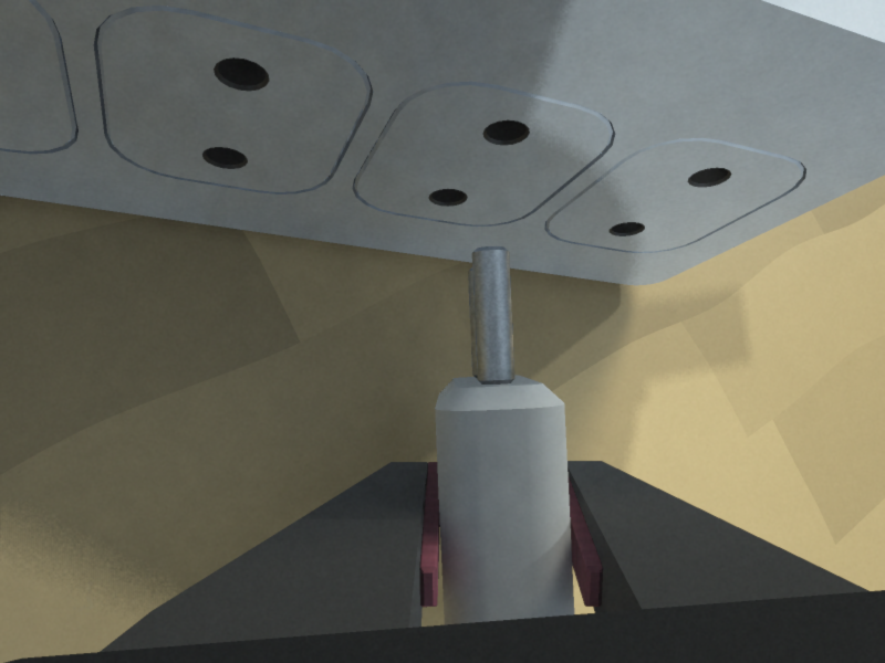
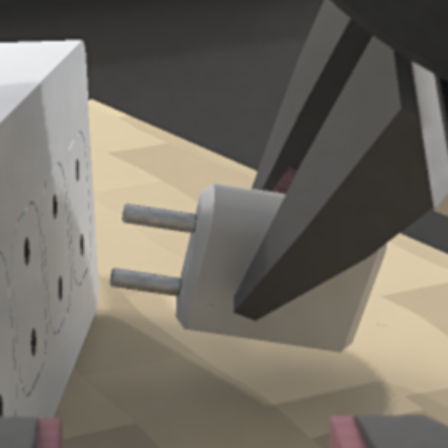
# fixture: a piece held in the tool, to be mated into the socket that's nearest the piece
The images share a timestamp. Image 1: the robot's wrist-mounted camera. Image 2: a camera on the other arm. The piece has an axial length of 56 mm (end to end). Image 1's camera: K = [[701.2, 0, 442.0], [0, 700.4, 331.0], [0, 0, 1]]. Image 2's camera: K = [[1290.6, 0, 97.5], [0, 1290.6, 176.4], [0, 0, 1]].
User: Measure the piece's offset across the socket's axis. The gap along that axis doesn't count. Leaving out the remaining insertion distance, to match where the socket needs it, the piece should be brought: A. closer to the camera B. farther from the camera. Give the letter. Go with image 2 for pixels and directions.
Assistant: A

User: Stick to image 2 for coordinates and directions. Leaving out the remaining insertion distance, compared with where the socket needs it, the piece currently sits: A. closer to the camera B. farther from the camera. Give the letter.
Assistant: B

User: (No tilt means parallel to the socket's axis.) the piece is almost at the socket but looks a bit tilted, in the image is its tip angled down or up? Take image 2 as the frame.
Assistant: its tip is angled up.

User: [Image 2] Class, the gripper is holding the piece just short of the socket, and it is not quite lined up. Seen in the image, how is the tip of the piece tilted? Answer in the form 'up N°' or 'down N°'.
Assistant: up 9°

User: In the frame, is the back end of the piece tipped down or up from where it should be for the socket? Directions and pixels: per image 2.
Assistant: down

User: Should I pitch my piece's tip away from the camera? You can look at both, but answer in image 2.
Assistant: Yes.
